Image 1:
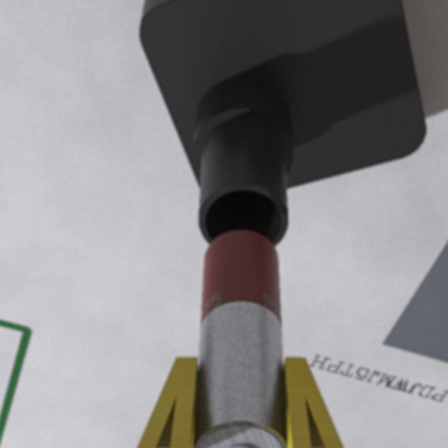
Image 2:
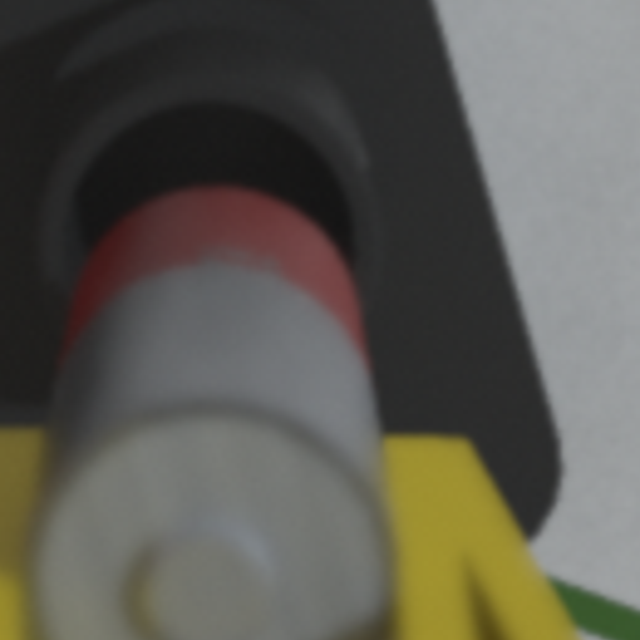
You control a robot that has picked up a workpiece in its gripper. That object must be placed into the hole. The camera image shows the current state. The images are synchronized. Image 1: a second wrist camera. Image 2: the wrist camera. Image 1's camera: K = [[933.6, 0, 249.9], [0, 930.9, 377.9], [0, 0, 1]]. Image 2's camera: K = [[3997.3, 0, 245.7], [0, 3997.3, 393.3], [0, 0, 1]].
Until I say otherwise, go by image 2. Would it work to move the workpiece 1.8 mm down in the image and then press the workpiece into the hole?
No. That move goes the wrong way. Move the workpiece 1.8 mm up in the image. Then slide it straight in.

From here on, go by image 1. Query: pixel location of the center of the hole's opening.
(243, 222)

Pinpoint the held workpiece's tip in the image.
(241, 260)

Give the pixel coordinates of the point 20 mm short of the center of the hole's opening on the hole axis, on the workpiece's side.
(243, 284)

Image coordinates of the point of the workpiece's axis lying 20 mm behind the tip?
(241, 328)

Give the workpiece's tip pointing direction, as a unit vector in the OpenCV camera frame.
[0.00, -0.68, 0.73]

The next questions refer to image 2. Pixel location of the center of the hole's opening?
(209, 247)

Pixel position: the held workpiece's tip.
(215, 328)

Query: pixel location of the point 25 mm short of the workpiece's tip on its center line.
(213, 439)

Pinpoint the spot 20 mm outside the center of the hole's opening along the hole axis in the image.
(207, 309)

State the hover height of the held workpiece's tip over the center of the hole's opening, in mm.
15.1

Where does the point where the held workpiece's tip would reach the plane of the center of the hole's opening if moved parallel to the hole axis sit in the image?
(216, 280)

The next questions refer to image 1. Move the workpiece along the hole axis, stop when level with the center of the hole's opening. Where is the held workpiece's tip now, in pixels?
(241, 215)
